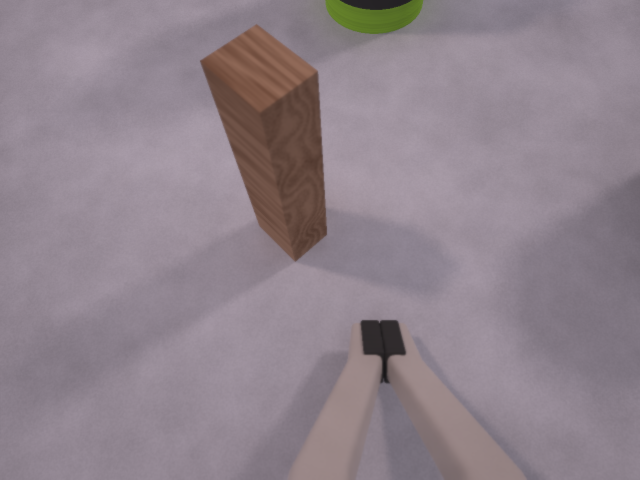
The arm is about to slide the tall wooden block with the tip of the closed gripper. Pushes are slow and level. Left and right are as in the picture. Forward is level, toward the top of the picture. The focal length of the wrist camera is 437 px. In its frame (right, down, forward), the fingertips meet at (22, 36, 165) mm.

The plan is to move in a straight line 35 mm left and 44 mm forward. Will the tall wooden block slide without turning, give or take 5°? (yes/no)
no
